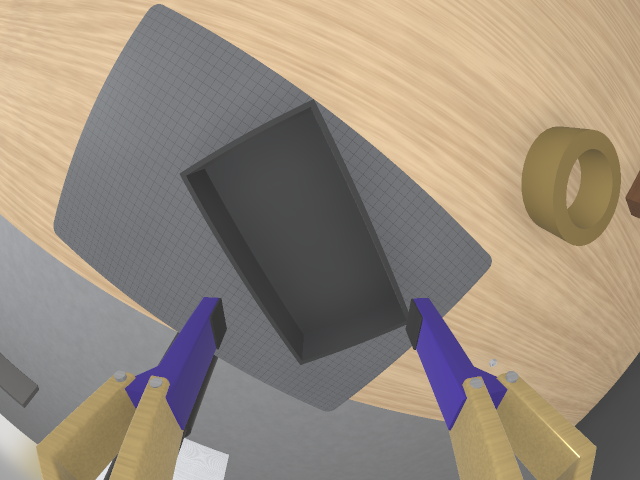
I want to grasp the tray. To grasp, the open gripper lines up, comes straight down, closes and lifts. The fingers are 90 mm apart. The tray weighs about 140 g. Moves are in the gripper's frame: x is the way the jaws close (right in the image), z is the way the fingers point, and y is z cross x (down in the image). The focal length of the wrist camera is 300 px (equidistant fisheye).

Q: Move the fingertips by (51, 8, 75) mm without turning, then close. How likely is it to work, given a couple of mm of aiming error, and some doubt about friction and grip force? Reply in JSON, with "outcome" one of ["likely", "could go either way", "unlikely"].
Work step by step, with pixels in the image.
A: Open fingertips: (324, 265) and (443, 264)
Their height above the table: 49 mm
Way in: clear.
Between the pads: nothing. They close 7 mm short of it.
Answer: {"outcome": "unlikely"}

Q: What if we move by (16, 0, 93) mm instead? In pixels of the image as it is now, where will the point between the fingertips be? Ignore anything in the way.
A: (337, 244)

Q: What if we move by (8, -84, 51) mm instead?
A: (331, 130)

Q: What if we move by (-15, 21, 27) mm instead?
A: (291, 318)

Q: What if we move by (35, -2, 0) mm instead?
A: (388, 312)
